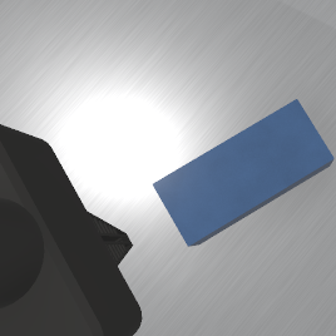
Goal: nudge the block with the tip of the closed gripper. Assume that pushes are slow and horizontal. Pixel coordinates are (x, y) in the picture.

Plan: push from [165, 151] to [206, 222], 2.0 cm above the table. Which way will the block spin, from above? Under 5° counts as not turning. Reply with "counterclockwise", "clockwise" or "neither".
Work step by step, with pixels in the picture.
In the picture, it goes mostly down.
The center of mass is at [246, 174].
The push's line passes left of the center of mass.
Pushing down, left of the center of mass, turns it counterclockwise.
Answer: counterclockwise
